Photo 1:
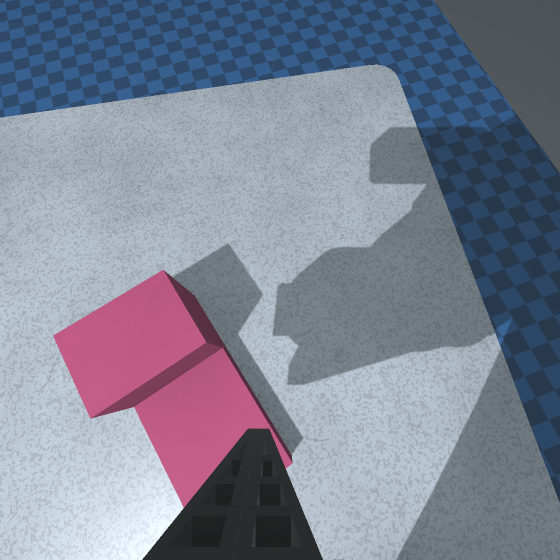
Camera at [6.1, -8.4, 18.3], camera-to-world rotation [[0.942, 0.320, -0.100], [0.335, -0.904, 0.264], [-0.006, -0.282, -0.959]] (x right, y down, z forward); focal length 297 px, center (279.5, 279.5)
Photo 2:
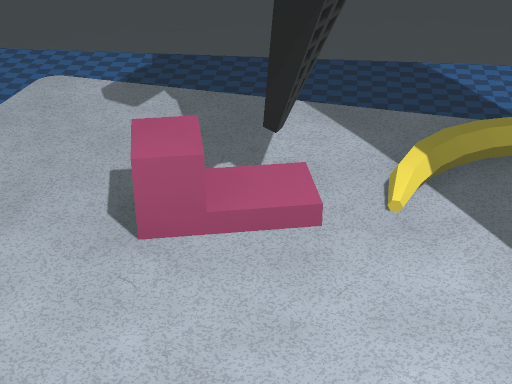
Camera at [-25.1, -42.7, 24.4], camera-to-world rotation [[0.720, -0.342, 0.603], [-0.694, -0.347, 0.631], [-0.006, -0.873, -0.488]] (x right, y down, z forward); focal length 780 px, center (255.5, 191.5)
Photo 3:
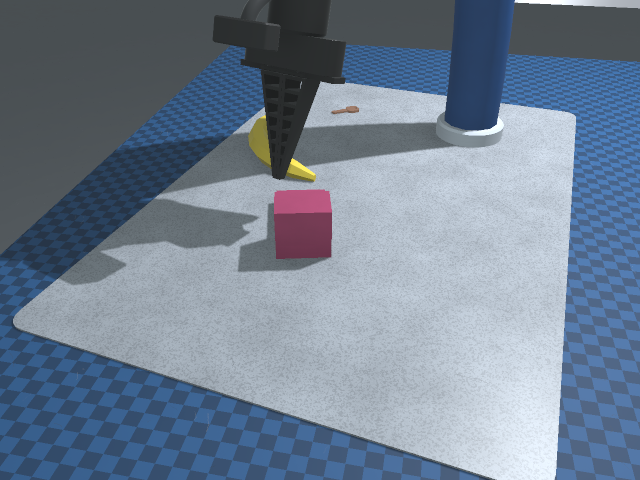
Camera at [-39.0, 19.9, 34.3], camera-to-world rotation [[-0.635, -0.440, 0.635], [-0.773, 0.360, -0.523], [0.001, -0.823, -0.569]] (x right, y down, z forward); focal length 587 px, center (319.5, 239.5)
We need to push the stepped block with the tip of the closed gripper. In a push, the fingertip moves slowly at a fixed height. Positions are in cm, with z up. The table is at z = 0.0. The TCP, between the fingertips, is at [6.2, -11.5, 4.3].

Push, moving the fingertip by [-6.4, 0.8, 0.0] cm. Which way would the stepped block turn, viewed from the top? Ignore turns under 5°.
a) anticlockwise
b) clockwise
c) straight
c

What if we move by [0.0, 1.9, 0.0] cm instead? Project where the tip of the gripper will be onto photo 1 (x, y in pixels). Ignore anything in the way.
[273, 394]

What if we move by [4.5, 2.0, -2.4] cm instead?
[360, 420]

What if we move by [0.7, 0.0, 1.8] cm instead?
[271, 457]

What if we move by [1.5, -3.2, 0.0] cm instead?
[265, 538]

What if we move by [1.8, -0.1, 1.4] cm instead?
[299, 469]

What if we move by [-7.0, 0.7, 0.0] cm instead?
[120, 365]

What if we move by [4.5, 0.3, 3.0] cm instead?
[386, 505]
